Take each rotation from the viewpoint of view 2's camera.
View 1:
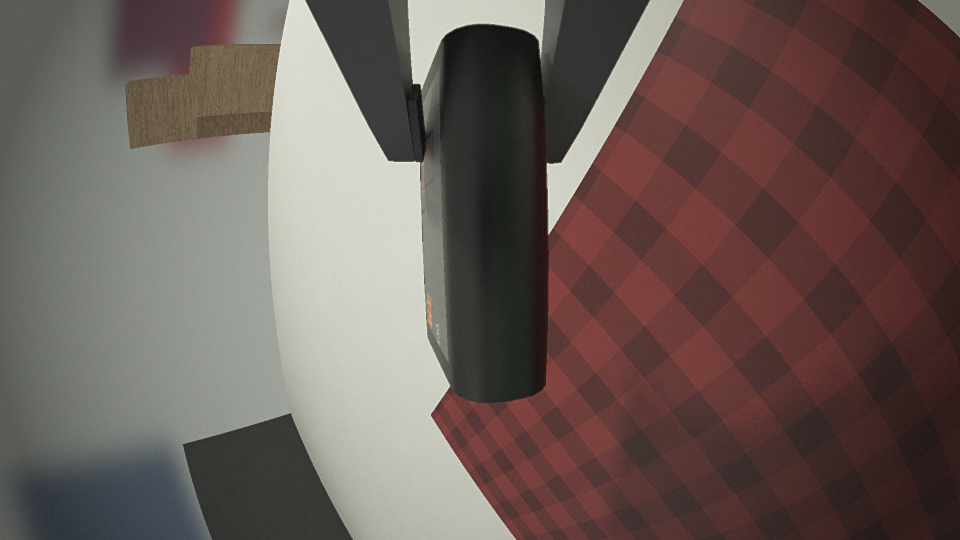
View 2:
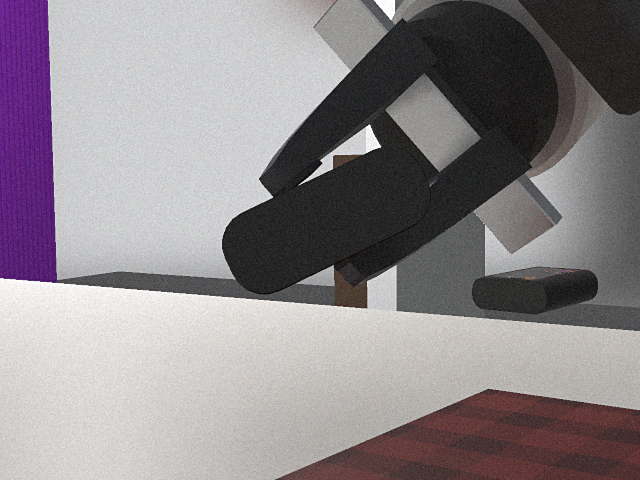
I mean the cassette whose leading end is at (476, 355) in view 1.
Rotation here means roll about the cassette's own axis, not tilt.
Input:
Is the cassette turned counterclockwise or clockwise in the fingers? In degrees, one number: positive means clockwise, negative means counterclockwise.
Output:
16
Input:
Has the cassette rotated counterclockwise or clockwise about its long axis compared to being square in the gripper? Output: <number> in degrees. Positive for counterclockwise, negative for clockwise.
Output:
-16
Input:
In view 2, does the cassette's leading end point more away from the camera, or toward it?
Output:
Toward
